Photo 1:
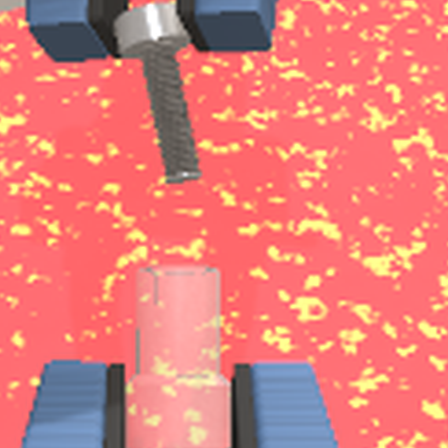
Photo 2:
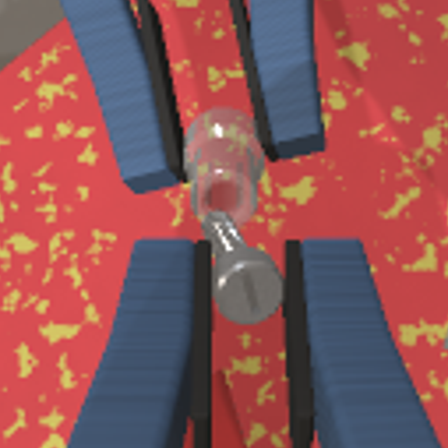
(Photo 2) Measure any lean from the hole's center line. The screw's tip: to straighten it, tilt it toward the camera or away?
Toward, by 3°.
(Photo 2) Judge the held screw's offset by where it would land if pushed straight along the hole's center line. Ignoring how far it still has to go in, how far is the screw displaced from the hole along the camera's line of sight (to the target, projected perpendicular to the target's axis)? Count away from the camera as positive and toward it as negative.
-1.7 mm
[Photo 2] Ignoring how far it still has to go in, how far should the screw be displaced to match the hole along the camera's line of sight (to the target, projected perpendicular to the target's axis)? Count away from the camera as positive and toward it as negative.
+1.7 mm
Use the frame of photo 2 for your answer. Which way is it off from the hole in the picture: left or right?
Left
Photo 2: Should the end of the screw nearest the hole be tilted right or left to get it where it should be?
right
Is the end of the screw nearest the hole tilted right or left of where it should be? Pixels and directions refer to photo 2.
left
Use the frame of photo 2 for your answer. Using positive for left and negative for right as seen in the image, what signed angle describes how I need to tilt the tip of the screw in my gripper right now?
-12°
